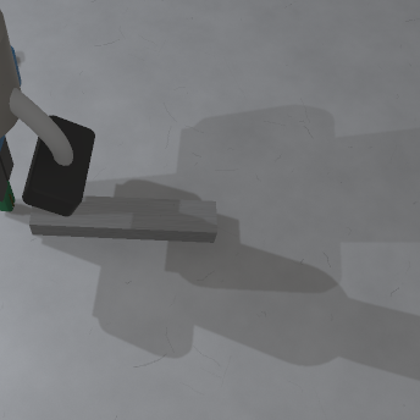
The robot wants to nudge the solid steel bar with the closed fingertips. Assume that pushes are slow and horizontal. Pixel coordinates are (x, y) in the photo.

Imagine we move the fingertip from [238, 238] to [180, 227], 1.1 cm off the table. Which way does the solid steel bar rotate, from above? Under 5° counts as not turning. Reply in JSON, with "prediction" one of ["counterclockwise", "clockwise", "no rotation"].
{"prediction": "no rotation"}
